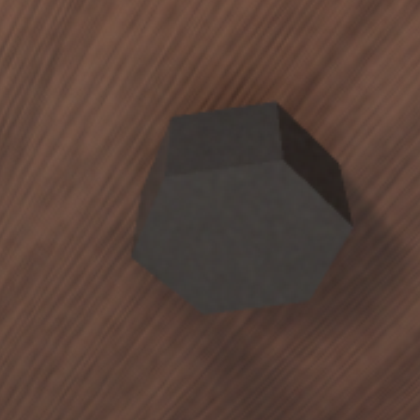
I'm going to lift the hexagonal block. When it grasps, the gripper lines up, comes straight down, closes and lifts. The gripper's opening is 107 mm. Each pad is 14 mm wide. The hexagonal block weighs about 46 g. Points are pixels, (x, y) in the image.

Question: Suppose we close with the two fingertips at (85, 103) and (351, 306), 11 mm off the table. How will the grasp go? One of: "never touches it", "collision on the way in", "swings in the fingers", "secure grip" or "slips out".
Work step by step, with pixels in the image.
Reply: Way in: clear.
The fingers overlap it by 12 mm from their tips.
Width at the pads: 58 mm
Once gripped, the pads press on it head-on.
Weight: about 46 g
Center of mass: (240, 208), 4 mm horizontally from the middle of where it's gripped
The pads can hold that.
Answer: secure grip
